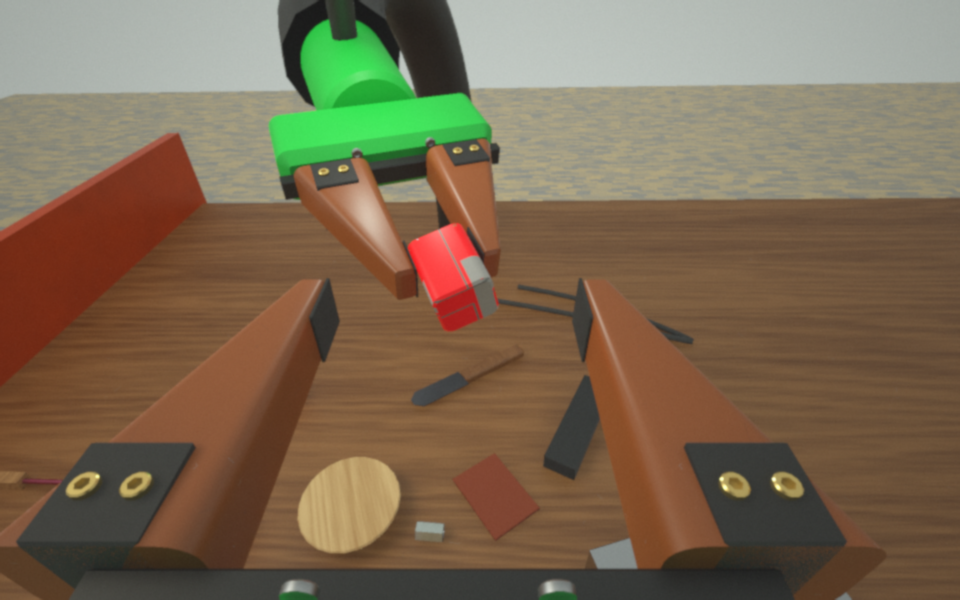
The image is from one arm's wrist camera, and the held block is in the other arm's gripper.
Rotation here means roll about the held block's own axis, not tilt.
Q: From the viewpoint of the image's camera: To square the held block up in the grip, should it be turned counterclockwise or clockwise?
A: clockwise
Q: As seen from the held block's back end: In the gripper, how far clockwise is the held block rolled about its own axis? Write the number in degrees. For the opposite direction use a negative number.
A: 16
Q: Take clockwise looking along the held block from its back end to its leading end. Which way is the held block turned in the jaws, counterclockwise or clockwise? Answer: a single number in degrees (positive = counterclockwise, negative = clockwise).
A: -16
